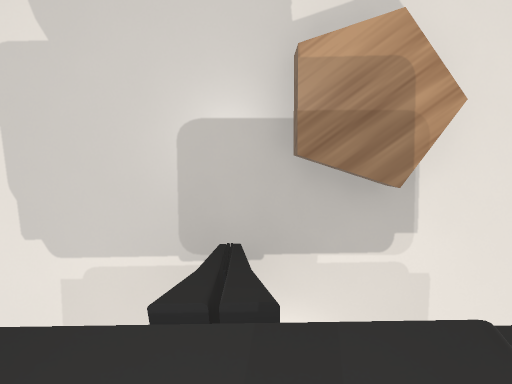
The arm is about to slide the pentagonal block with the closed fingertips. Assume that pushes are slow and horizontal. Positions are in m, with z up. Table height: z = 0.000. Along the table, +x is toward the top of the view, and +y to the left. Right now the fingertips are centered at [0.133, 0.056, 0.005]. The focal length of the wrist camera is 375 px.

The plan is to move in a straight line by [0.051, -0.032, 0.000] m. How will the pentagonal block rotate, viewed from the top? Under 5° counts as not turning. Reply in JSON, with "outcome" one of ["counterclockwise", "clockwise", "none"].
{"outcome": "clockwise"}
